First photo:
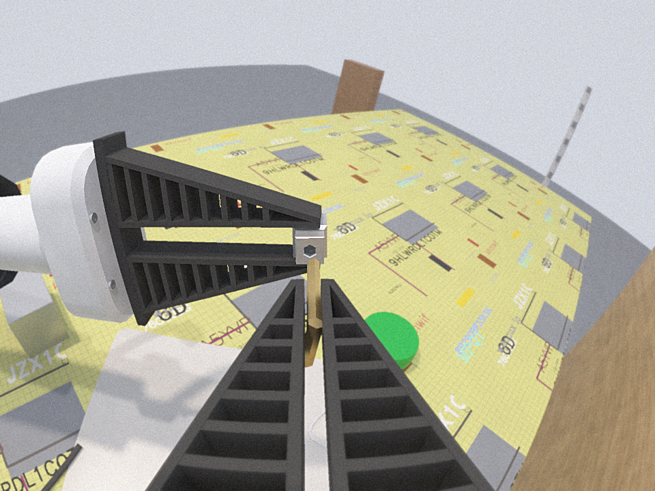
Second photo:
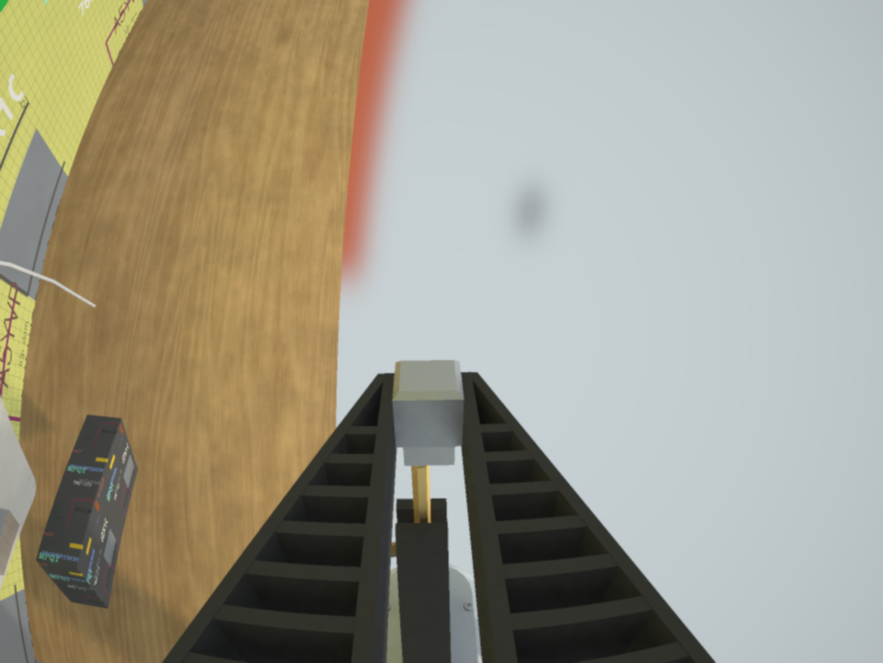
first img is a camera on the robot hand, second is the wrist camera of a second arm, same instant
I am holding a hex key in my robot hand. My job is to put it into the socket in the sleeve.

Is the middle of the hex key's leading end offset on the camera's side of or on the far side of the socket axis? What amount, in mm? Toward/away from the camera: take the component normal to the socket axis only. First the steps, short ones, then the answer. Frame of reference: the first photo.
The first photo: leading end at [313, 263], socket at [309, 251]
The second photo: leading end at [420, 461], socket at [429, 450]
Let g be the gap along the axis, d the offset away from the first photo's camera, and s the offset to the right in the first photo
s ≈ 1.3 mm
In the first photo it looks 4.6 mm out along the axis: 0.46 g + 0.89 d - 0.01 s = 4.6
In the second photo it looks 2.9 mm out along the axis: 0.71 g - 0.71 s = 2.9
Solving: g = 5.4 mm, d = 2.4 mm
So: Far side, 2.4 mm

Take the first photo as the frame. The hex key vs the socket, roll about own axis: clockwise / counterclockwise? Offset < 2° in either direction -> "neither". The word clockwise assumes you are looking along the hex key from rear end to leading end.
Clockwise
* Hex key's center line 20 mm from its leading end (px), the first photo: [313, 291]
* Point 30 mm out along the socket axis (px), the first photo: [309, 293]
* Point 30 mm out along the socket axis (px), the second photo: [430, 519]
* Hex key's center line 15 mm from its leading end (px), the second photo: [421, 496]
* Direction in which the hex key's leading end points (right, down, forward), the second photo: [0.00, -0.86, -0.51]
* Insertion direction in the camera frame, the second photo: [0.00, -0.86, -0.51]
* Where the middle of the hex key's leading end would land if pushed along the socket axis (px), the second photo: [419, 447]
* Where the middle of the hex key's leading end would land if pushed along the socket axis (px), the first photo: [313, 256]

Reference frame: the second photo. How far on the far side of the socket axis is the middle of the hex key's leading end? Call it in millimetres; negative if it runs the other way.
1.3

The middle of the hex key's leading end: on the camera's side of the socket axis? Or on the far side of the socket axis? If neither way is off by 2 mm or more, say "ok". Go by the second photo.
ok
